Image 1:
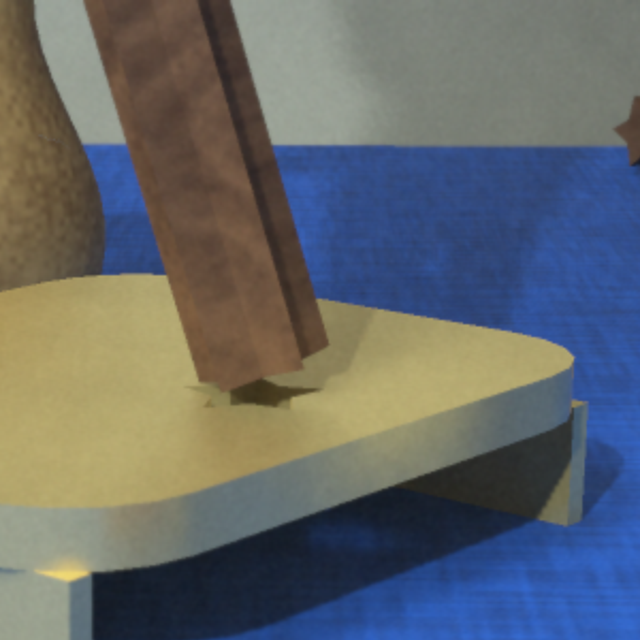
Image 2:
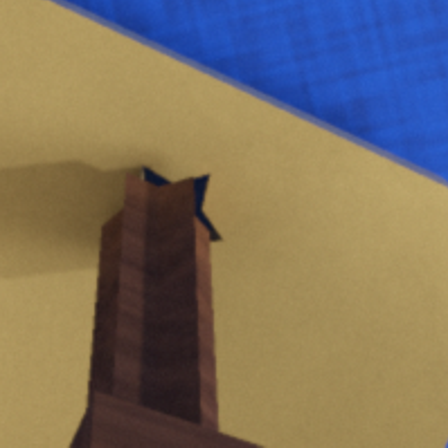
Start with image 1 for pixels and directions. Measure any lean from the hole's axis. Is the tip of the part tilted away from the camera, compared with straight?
No
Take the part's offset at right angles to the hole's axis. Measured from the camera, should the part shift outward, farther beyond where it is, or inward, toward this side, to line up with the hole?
Inward
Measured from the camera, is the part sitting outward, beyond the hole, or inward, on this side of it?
Outward
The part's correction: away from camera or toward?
Toward the camera.
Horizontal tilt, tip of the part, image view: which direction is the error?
Right
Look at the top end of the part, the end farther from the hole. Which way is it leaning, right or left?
Left
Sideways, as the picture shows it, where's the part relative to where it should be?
Too far right
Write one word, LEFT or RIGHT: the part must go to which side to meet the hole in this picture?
LEFT
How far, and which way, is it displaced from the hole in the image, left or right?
1.2 mm right
